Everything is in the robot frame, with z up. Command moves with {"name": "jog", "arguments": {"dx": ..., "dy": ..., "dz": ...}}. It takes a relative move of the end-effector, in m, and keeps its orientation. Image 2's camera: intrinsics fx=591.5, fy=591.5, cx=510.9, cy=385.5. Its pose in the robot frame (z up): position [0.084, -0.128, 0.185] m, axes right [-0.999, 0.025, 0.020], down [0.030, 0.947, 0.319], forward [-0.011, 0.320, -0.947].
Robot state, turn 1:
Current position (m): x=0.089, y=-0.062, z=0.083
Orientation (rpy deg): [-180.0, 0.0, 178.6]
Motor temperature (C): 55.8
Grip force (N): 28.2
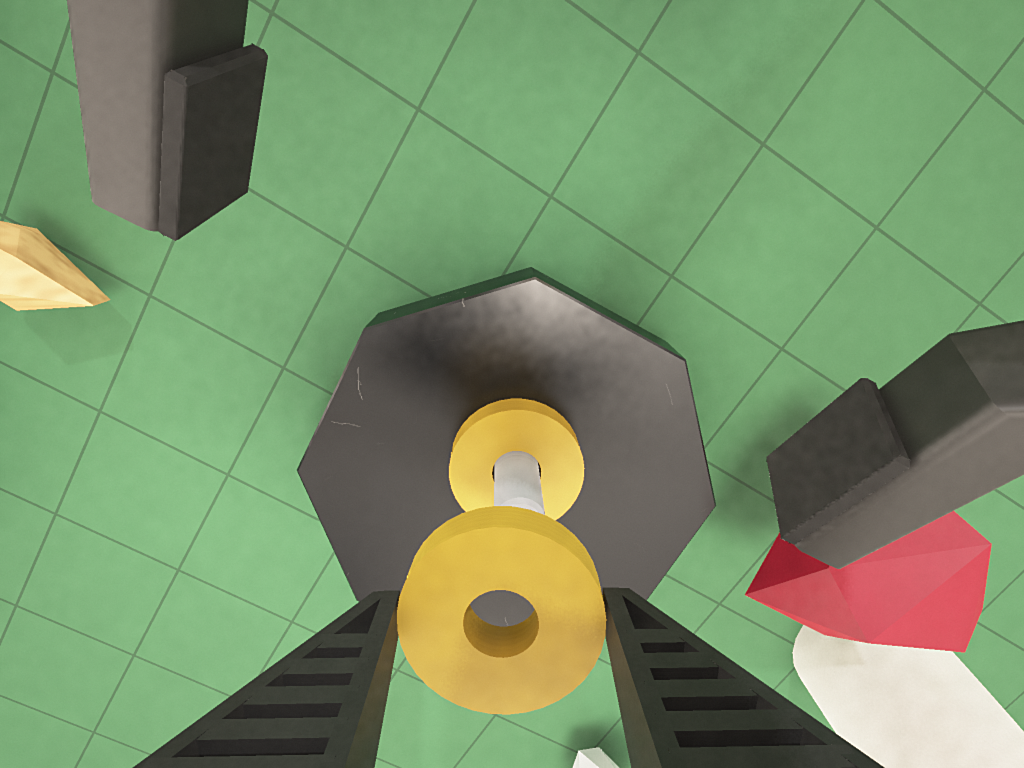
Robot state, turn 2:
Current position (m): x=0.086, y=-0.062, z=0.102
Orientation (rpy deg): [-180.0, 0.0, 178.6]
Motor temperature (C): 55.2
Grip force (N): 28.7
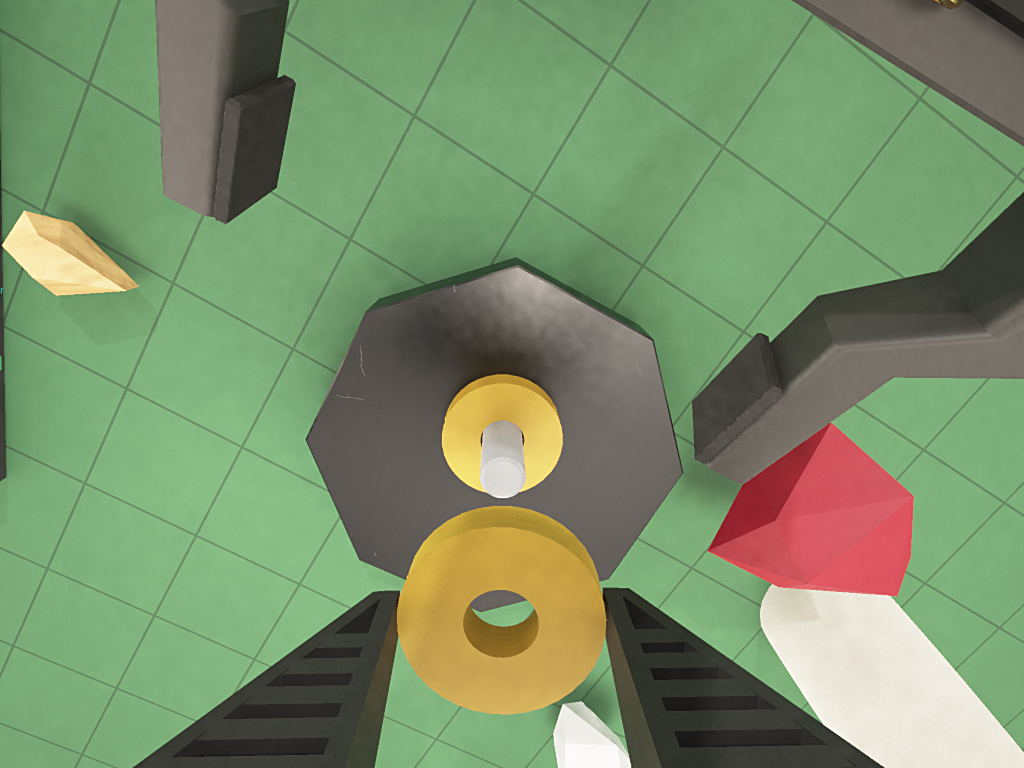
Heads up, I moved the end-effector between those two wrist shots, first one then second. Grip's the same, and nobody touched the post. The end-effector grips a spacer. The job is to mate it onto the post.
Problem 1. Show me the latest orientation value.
[-180.0, 0.0, 178.6]
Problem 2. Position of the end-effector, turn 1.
x=0.089, y=-0.062, z=0.083
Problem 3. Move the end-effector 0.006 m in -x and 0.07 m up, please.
{"name": "jog", "arguments": {"dx": -0.006, "dy": 0.000, "dz": 0.070}}
